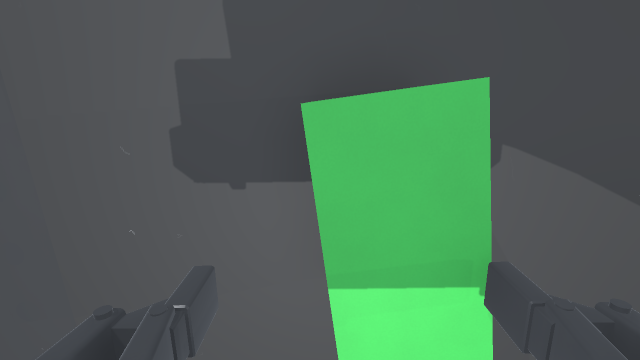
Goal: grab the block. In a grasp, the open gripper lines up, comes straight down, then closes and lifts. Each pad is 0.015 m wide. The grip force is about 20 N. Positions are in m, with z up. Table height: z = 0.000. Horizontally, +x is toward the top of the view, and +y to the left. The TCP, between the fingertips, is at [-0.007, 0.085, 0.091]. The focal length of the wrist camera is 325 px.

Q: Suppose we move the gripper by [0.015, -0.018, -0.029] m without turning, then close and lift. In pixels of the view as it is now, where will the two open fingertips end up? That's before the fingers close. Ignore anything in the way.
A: [275, 219] and [497, 216]

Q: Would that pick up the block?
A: Yes.

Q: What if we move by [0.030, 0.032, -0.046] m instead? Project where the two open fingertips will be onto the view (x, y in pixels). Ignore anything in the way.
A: [175, 177] and [378, 174]

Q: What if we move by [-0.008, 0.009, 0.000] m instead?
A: [193, 305] and [457, 302]

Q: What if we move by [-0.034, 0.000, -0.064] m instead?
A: [255, 278] and [423, 276]
